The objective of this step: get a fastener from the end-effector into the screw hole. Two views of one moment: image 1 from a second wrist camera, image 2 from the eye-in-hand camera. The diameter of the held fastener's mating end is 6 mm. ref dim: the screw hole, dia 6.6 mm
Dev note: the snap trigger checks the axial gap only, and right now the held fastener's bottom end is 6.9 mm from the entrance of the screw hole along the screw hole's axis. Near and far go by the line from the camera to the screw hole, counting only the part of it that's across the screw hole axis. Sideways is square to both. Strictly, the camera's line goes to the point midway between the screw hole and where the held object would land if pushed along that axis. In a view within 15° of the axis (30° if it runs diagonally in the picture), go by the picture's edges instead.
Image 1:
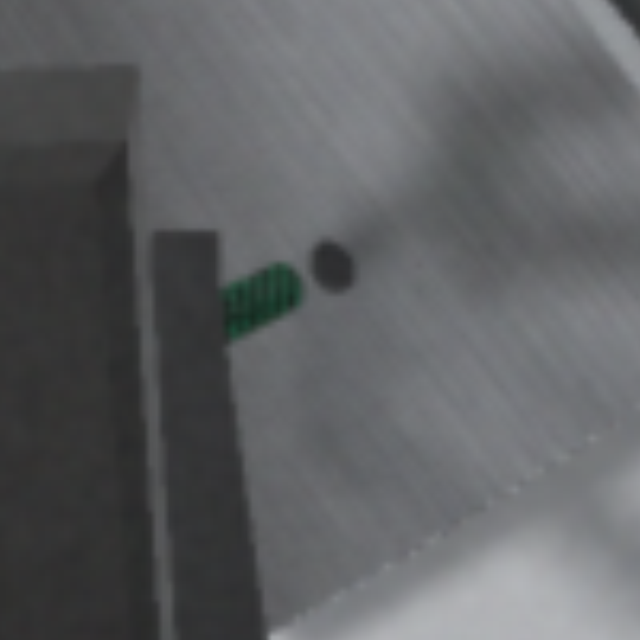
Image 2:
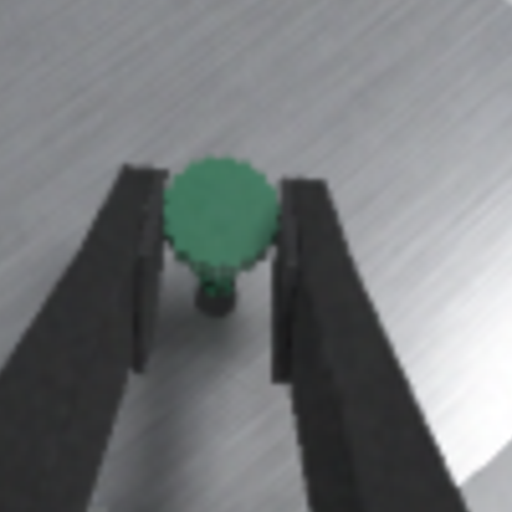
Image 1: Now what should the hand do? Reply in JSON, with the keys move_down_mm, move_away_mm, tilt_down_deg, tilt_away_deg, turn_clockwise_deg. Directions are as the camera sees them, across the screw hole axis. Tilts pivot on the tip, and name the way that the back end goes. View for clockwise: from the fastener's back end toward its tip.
{"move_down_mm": 0.8, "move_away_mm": -1.1, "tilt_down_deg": 2, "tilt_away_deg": -1, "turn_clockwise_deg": 0}
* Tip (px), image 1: (286, 286)
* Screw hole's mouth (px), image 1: (332, 267)
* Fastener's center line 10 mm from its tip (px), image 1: (226, 315)
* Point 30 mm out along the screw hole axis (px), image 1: (157, 366)
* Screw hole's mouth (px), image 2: (215, 296)
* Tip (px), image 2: (216, 277)
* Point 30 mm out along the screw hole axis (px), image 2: (214, 245)
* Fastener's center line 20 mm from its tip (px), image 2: (219, 237)
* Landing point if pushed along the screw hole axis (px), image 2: (216, 288)
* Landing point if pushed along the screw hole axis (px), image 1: (322, 265)
